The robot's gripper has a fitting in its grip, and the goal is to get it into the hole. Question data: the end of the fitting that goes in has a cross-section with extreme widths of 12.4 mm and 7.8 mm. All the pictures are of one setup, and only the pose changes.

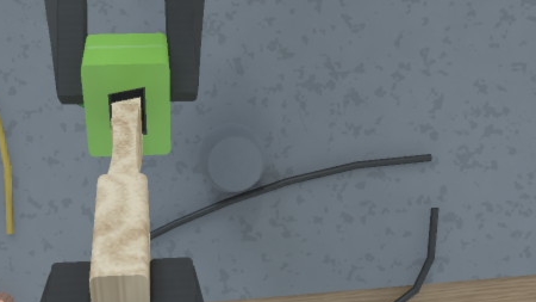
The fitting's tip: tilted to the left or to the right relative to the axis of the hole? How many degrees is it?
0 degrees
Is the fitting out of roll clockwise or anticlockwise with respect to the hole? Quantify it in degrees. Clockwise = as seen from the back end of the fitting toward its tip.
0 degrees
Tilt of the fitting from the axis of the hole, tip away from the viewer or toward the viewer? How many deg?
0 degrees
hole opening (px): (127, 112)
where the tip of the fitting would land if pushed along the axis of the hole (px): (127, 112)
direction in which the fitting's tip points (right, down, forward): [-0.07, -0.57, 0.82]

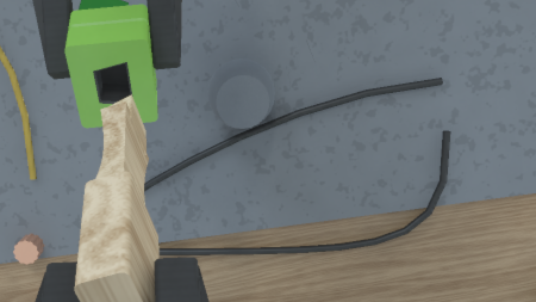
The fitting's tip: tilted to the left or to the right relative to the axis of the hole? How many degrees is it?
0 degrees
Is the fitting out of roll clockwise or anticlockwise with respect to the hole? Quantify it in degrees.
12 degrees anticlockwise
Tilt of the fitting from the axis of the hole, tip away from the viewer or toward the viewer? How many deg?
7 degrees away
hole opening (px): (113, 85)
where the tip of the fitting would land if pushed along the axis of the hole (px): (126, 84)
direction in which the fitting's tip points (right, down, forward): [-0.07, -0.57, 0.82]

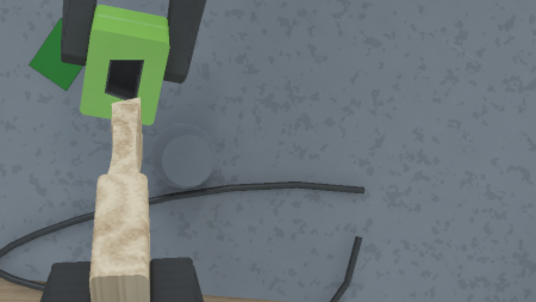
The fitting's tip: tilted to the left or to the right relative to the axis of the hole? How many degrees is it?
1 degree left
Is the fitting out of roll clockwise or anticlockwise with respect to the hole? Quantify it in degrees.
12 degrees anticlockwise
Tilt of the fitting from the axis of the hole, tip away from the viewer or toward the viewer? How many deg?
0 degrees
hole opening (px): (123, 79)
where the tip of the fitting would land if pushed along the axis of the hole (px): (129, 77)
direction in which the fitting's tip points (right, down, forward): [-0.07, -0.57, 0.82]

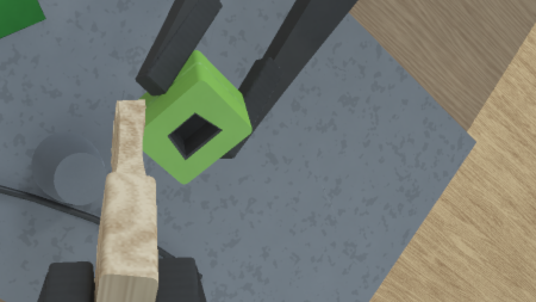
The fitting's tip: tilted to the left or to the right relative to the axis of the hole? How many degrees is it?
0 degrees
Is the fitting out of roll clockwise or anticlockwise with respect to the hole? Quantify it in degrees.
37 degrees anticlockwise
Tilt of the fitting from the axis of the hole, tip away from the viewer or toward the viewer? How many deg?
0 degrees
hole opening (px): (192, 135)
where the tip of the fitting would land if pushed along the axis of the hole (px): (128, 102)
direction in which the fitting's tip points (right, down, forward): [-0.07, -0.57, 0.82]

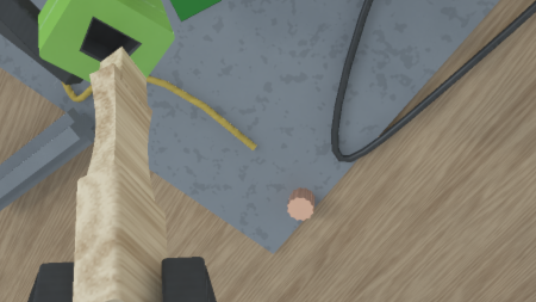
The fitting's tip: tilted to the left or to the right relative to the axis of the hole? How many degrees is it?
7 degrees right
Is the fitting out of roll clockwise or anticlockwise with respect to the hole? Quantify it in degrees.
25 degrees clockwise
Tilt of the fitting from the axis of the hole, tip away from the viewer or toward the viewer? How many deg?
9 degrees toward
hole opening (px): (107, 45)
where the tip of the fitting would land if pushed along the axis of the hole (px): (119, 55)
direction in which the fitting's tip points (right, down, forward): [-0.08, -0.75, 0.65]

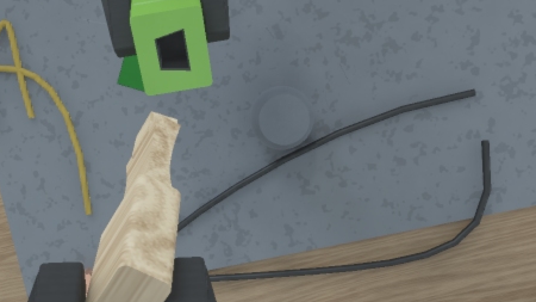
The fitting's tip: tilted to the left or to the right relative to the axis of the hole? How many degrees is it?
5 degrees right
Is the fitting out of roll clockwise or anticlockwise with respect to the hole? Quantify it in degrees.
38 degrees clockwise
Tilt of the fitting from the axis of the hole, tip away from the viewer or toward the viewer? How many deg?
3 degrees away
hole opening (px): (172, 52)
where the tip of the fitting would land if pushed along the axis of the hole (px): (155, 63)
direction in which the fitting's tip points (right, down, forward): [0.03, -0.51, 0.86]

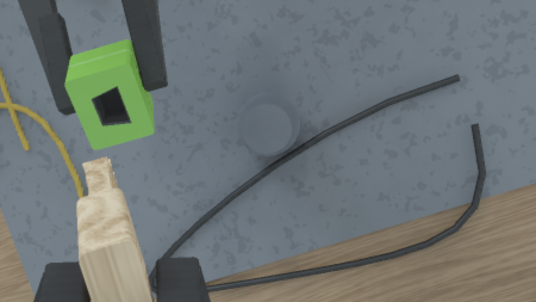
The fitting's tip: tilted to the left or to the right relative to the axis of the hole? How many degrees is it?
4 degrees left
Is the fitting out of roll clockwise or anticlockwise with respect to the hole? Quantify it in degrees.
4 degrees clockwise
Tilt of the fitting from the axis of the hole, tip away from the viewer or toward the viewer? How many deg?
19 degrees away
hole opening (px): (110, 108)
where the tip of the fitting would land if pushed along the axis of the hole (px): (108, 105)
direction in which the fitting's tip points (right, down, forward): [-0.18, -0.28, 0.94]

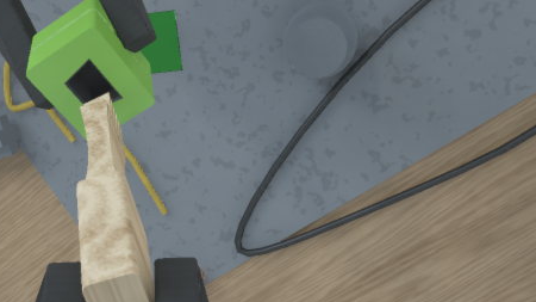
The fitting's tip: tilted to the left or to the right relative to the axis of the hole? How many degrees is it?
3 degrees left
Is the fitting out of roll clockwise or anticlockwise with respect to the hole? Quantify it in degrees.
21 degrees clockwise
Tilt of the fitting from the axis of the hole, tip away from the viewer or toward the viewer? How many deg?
3 degrees away
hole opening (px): (91, 88)
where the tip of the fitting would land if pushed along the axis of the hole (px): (101, 103)
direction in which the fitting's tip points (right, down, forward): [-0.17, -0.57, 0.80]
